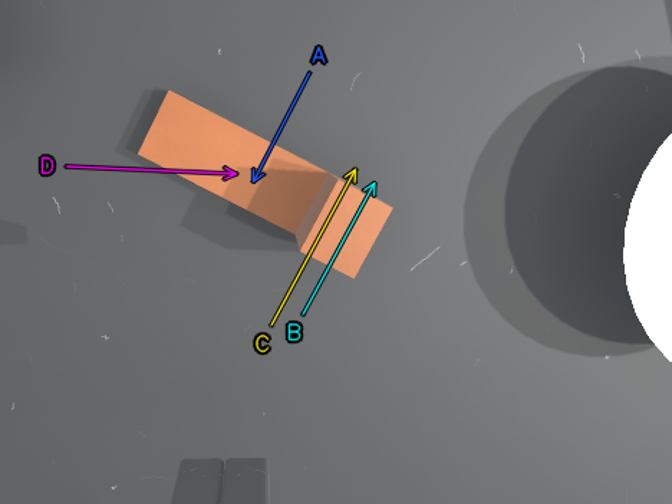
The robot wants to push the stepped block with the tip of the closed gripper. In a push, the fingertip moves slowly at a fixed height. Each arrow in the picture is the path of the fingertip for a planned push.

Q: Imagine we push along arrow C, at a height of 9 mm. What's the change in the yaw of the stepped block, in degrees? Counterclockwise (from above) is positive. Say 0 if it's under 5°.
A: 48
